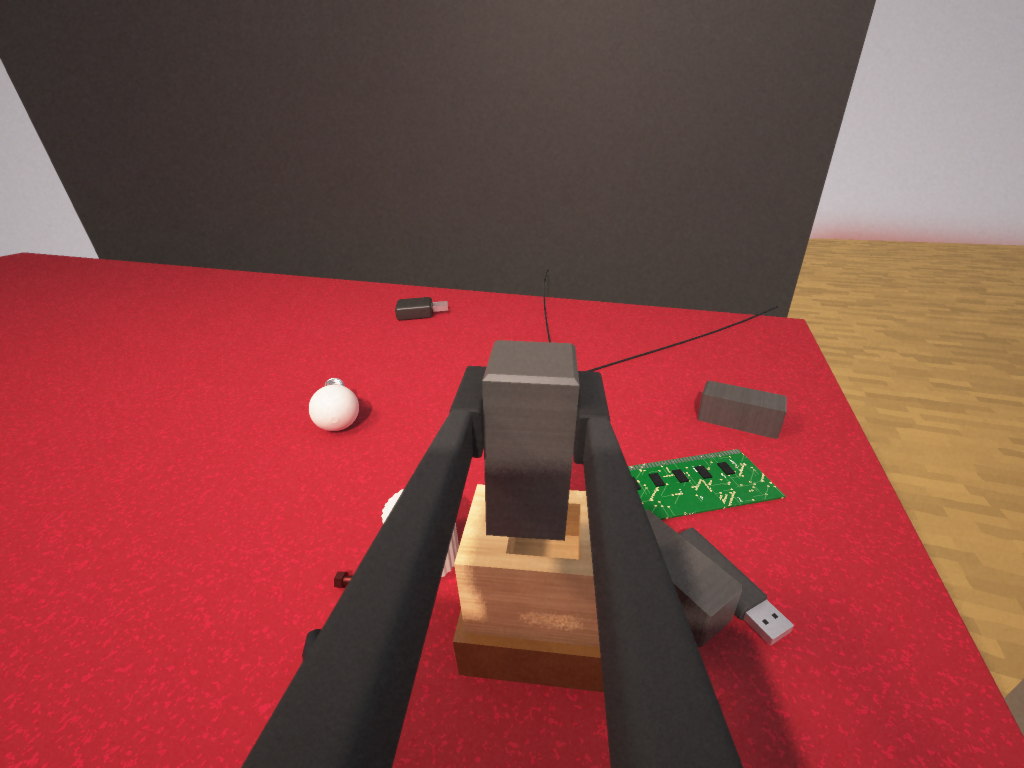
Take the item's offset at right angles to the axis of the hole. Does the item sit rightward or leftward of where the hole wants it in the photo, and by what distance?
Leftward, 5 mm
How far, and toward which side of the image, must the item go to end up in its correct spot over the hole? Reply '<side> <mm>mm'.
right 5mm
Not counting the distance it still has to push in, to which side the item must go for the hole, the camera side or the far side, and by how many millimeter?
To the far side, 14 mm.
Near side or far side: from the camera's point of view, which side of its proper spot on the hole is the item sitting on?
Near side
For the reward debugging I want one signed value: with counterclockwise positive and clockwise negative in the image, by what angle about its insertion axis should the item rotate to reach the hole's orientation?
-3°
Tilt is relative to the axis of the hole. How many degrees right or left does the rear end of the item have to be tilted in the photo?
3° left.
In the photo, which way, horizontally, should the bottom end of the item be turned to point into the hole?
Right
